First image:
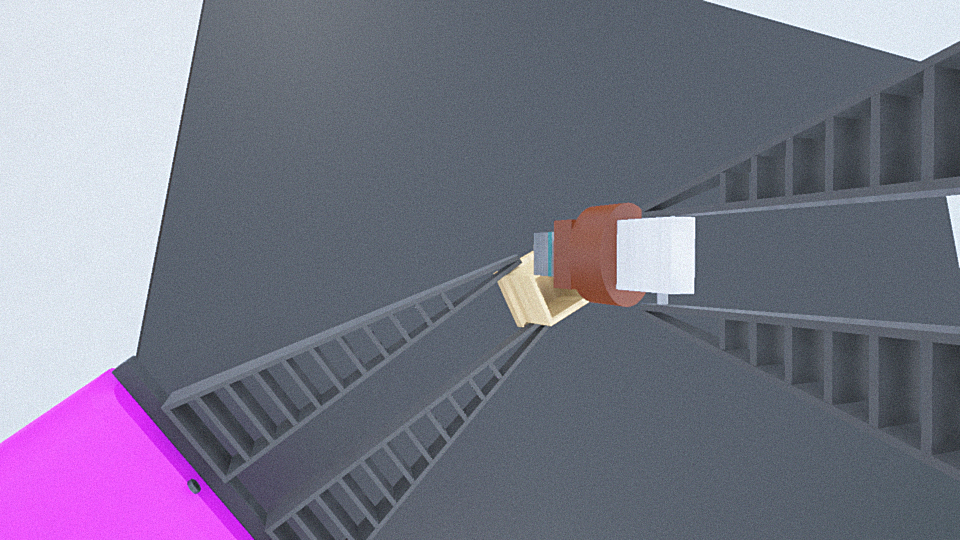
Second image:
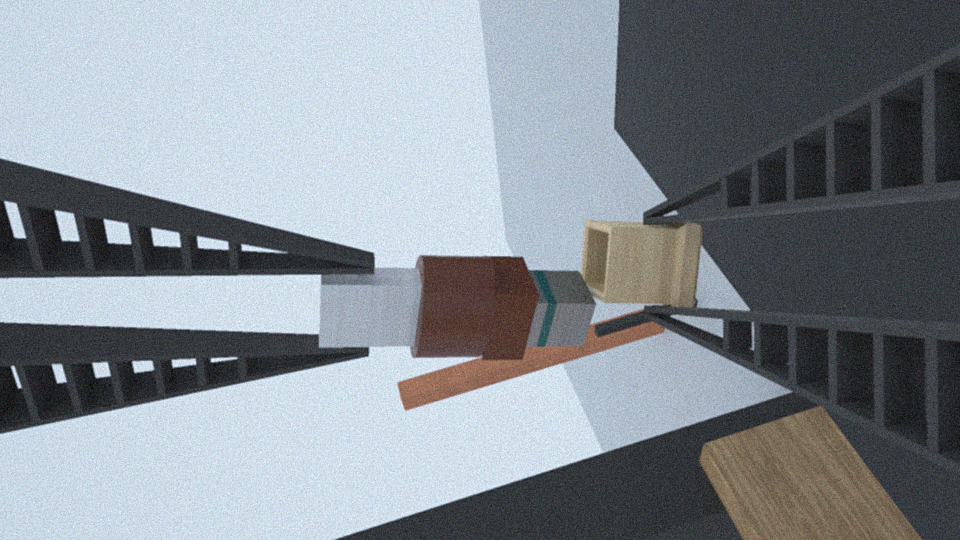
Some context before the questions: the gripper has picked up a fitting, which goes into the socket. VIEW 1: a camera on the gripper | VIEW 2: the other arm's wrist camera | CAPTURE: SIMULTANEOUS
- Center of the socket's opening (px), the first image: [561, 288]
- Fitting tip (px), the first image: [551, 254]
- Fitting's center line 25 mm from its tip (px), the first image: [592, 254]
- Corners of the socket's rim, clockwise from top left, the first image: [535, 278], [569, 258], [586, 297], [553, 318]
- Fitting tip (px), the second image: [582, 308]
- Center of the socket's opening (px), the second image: [594, 259]
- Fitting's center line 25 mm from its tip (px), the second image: [487, 307]
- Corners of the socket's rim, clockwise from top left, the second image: [586, 227], [607, 233], [602, 293], [582, 283]
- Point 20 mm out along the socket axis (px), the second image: [518, 257]
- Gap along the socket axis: 2.2 mm
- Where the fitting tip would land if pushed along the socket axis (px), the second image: [590, 308]
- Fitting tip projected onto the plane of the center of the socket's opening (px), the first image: [547, 254]

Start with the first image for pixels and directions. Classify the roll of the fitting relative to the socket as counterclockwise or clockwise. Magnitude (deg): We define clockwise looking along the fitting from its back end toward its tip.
27 degrees clockwise

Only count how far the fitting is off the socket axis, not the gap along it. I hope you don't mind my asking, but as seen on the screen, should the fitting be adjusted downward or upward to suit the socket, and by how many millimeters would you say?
Downward, 11.3 mm

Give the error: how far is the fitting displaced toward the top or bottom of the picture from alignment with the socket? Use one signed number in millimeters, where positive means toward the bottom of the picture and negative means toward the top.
-11.3 mm

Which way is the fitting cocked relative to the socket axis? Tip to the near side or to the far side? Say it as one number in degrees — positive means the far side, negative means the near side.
2

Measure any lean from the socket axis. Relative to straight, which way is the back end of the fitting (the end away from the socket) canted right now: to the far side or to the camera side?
Camera side

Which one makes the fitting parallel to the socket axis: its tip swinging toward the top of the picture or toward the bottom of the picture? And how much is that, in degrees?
1 degree down

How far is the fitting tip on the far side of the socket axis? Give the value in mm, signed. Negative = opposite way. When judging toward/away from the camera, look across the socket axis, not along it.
-5.7

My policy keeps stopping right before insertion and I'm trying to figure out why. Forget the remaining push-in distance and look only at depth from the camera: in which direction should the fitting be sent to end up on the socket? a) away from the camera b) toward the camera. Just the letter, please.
a

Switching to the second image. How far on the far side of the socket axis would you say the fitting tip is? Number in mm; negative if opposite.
2.4

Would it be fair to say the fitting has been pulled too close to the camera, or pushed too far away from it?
pushed
